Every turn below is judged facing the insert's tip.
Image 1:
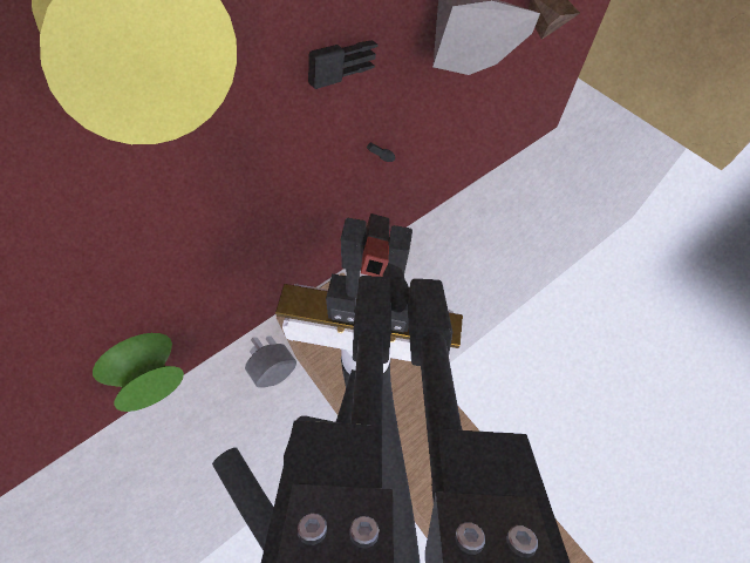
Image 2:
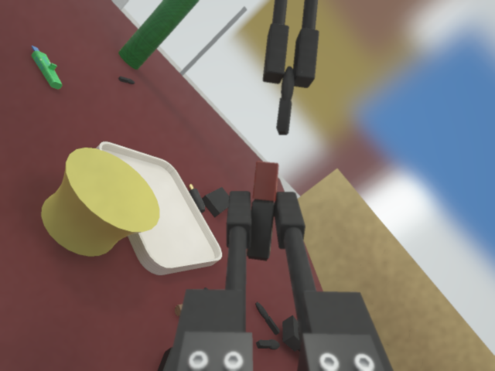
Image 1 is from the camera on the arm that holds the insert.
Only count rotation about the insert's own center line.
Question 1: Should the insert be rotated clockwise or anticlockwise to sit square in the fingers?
Clockwise
